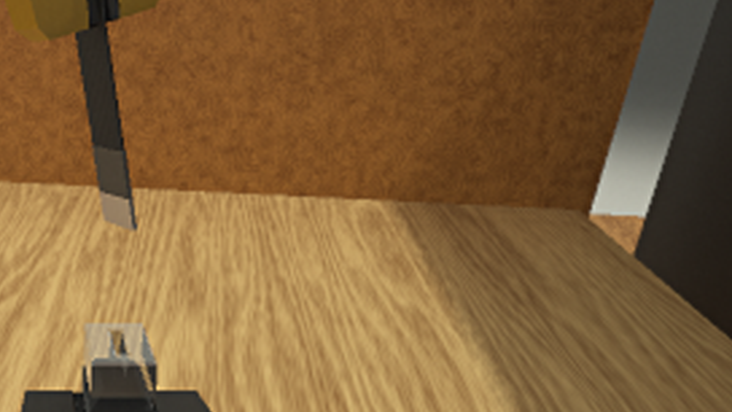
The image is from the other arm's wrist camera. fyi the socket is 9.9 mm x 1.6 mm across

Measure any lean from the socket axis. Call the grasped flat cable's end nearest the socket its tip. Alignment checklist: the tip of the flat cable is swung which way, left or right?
right

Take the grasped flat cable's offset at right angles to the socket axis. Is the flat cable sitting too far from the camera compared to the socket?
No

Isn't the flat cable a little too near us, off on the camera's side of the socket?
Yes

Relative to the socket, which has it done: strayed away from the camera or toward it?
toward
